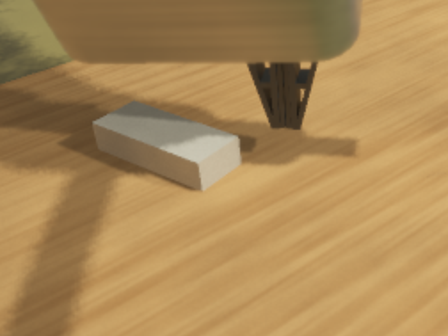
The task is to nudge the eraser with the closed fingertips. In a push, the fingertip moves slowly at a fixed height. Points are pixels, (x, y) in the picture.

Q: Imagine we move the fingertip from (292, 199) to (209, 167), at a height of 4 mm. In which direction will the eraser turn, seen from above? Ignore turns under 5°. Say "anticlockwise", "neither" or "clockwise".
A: neither
